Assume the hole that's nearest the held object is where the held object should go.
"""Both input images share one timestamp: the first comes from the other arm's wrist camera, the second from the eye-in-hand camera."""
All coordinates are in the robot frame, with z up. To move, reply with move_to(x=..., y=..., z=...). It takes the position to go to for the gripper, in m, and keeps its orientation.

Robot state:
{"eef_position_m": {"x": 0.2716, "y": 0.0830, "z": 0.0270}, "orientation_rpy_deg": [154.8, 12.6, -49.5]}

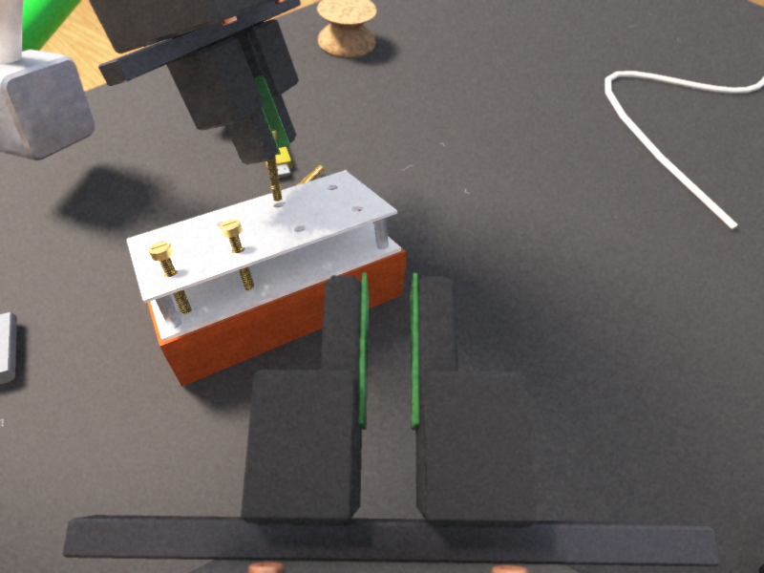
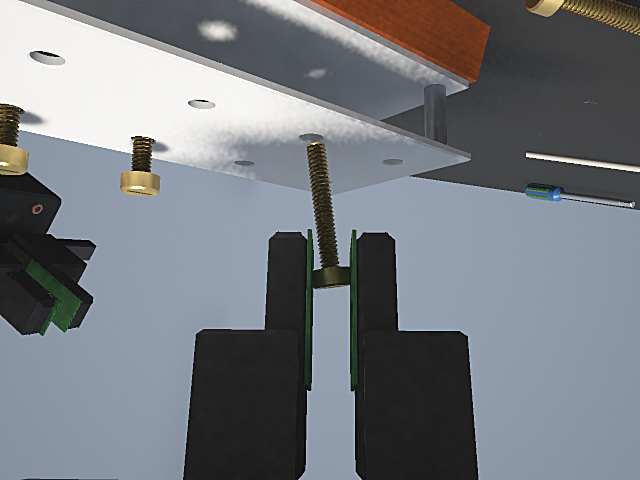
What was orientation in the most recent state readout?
[154.8, 12.6, -49.5]

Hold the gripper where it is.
move_to(x=0.2716, y=0.0830, z=0.0270)
